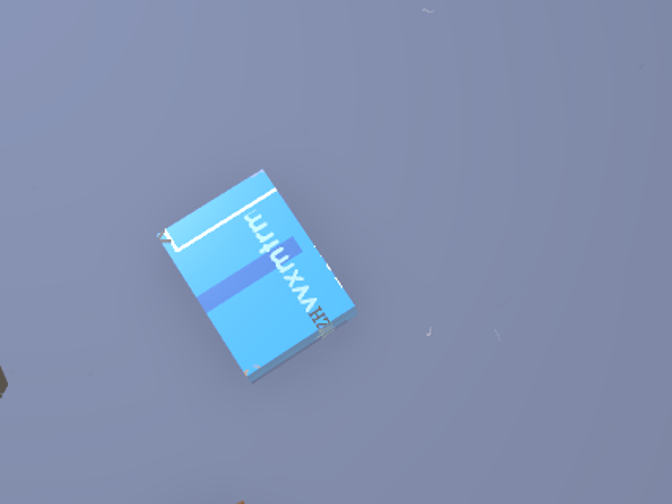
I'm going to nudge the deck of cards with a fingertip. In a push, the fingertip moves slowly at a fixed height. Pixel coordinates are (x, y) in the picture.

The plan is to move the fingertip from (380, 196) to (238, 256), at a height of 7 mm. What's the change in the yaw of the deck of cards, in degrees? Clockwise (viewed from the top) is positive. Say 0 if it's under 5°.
-35

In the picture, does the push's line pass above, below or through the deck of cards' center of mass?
Above it

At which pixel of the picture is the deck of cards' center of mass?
(257, 274)

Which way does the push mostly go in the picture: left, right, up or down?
left
